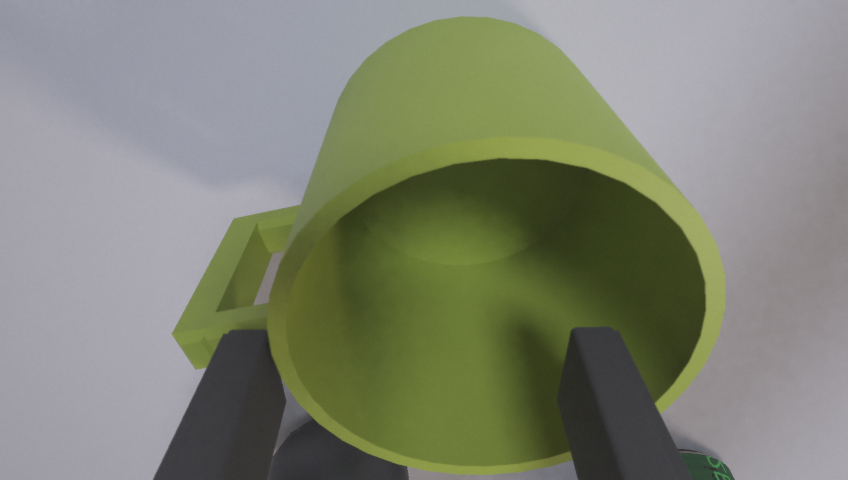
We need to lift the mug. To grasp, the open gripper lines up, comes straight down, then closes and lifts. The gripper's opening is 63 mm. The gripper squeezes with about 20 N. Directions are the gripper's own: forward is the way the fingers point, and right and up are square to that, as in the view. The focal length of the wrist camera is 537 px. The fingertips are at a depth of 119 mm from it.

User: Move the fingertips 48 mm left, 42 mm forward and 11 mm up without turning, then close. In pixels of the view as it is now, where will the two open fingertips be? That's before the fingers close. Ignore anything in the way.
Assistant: (131, 226) and (361, 224)

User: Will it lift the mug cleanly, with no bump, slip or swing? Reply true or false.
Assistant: true

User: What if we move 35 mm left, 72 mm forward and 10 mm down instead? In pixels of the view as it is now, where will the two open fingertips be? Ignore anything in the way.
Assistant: (225, 230) and (408, 229)

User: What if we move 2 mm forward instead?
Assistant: (281, 361) and (561, 359)
